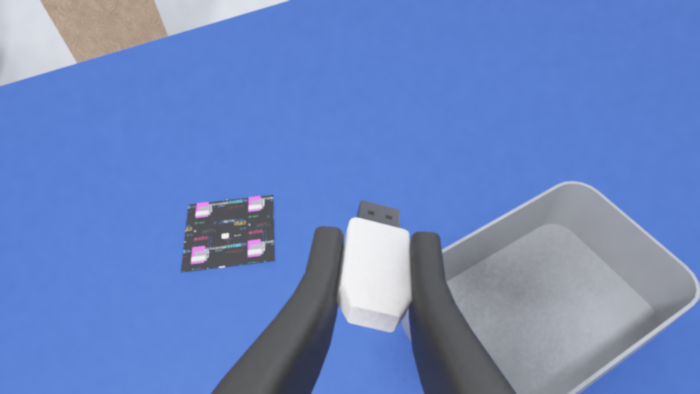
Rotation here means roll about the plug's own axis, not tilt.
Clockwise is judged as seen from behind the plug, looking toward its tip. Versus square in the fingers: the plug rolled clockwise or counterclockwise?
Clockwise
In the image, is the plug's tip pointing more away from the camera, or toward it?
Away
